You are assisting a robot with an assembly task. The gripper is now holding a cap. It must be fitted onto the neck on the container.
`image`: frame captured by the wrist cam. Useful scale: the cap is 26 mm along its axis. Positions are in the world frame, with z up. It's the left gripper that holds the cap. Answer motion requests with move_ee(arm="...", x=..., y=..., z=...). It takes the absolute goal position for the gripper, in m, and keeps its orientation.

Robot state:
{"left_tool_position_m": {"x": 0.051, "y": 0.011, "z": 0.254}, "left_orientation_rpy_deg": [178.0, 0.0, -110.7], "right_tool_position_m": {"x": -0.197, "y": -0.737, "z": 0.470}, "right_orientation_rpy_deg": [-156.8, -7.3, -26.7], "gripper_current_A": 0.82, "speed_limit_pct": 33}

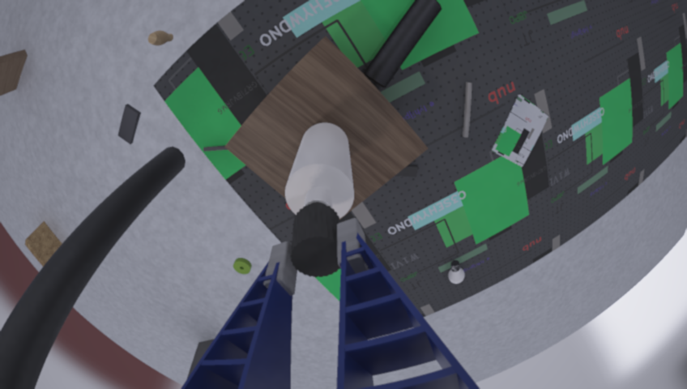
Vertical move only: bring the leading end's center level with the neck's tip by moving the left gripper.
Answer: move_ee(arm="left", x=0.051, y=0.011, z=0.245)
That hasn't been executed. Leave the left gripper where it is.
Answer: move_ee(arm="left", x=0.051, y=0.011, z=0.254)
